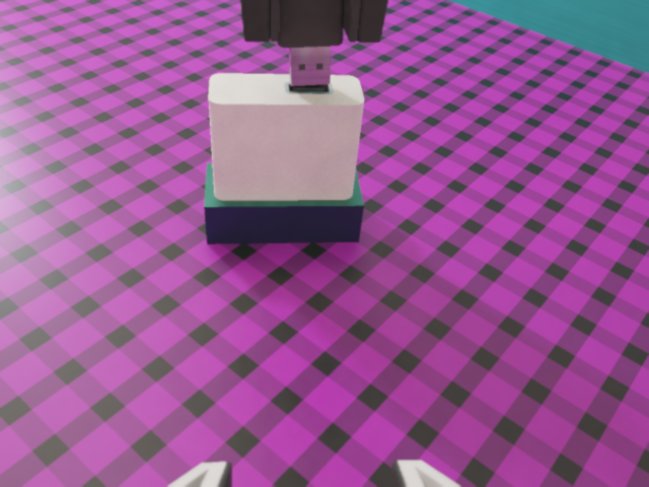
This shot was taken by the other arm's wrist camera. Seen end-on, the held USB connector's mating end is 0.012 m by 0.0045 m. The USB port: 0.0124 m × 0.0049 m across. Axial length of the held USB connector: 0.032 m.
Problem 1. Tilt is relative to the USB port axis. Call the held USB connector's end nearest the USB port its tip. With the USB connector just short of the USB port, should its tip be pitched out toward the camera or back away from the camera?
Back away from the camera
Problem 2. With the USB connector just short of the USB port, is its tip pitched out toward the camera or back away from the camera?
Out toward the camera
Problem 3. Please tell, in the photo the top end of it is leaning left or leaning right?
left
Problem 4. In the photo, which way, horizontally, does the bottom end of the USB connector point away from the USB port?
Right
